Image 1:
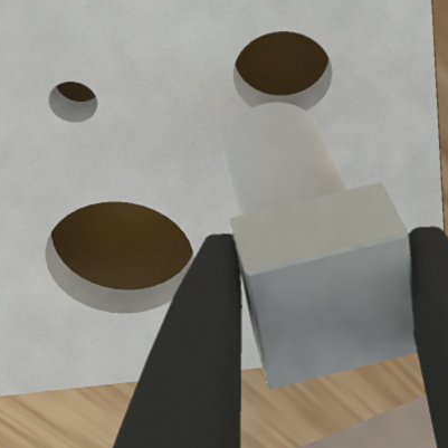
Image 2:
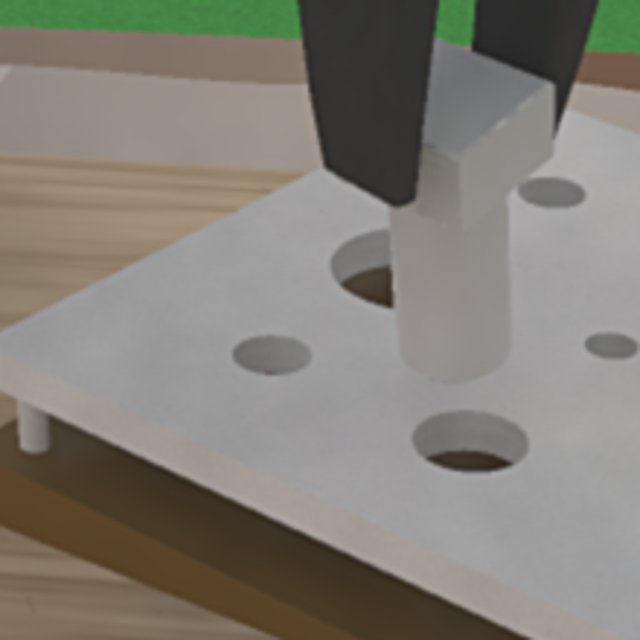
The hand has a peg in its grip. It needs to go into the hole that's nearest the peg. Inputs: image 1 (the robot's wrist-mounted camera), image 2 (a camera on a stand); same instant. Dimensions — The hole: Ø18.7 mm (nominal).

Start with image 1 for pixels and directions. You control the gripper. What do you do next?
Swing the peg's back end 10° left and 3° away from the camera, pivoting on its tip. Move the peg 3.0 mm right and 6.7 mm towards the camera. Then slide it straight in.
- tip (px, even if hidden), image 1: (269, 141)
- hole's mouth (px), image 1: (282, 74)
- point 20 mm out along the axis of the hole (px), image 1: (286, 135)
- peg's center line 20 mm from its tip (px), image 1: (293, 204)
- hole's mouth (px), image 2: (470, 441)
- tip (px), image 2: (455, 352)
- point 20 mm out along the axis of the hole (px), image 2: (477, 329)
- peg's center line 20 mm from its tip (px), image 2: (450, 248)
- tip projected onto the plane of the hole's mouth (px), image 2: (452, 418)
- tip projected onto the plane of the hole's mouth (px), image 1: (268, 105)
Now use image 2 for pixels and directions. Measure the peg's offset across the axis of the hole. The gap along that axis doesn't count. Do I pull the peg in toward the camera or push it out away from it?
Pull it in toward the camera, 6.6 mm.
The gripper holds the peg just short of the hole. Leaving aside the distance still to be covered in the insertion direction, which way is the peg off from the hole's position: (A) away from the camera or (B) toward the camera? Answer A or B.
A
